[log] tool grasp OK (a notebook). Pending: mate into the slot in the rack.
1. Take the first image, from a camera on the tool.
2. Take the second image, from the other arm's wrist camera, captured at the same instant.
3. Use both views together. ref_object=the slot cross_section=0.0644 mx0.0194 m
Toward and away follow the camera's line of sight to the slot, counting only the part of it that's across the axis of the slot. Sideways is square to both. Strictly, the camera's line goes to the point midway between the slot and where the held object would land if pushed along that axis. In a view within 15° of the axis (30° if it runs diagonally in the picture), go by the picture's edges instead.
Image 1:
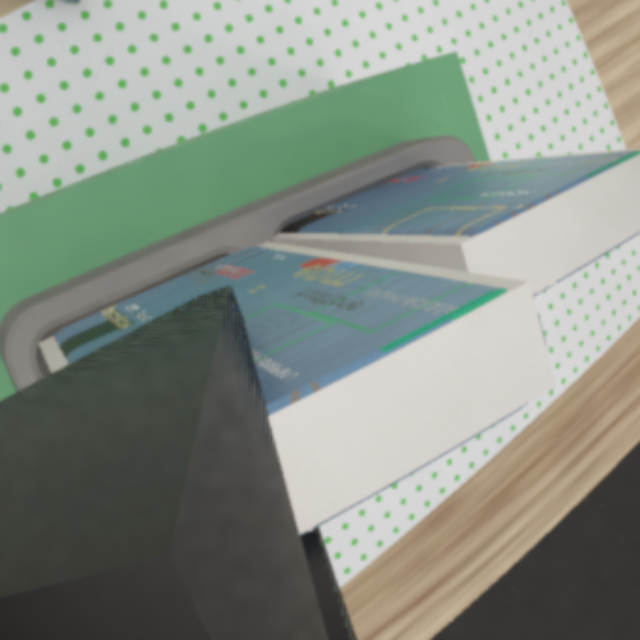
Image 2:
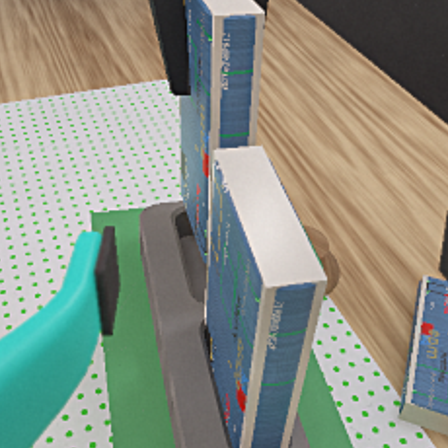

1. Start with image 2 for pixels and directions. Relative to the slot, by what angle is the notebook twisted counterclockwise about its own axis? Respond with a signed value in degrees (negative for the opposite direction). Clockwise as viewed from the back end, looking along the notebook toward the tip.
+1
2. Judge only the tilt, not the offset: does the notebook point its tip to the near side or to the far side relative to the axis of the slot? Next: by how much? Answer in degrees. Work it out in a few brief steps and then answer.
If it were straight, the notebook would be seen about 49° from end-on
It's seen about 53° from end-on
Its back end leans 53 - 49 = 4° to the far side, so its tip points to the near side
=> Near side, 4 deg
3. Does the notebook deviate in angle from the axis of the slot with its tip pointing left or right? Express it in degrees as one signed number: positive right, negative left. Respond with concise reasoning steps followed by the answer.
Tip at [211, 224]
50 mm back along its center line: [213, 125]
If it were straight, that would be at [216, 130]
The difference has a component of 3.0 px left
At about 2.49 px/mm, that's 3.0 / 2.49 = 1.2 mm
Its back end leans asin(1.2 / 50) = 1° that way, so its tip points right
=> +1
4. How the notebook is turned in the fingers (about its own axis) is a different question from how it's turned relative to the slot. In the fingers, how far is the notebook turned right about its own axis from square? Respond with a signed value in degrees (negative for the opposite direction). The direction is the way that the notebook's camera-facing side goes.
+1
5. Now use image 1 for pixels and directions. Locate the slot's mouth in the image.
[152, 324]
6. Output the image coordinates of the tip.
[169, 320]
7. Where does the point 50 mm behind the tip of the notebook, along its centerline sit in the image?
[231, 358]
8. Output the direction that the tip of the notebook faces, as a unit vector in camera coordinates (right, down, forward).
[-0.37, -0.11, 0.92]
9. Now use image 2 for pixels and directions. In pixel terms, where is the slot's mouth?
[203, 250]
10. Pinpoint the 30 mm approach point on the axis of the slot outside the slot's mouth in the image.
[206, 200]
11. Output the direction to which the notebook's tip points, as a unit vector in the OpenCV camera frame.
[-0.01, 0.81, 0.58]
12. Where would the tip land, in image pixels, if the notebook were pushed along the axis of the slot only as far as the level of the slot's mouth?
[209, 250]
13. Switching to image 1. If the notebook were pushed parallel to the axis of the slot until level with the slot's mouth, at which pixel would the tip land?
[151, 314]
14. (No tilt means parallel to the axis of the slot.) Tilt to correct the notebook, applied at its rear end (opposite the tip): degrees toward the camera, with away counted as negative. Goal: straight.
-3°
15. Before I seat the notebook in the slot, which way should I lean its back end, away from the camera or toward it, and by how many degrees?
Away from the camera, by 3 degrees.
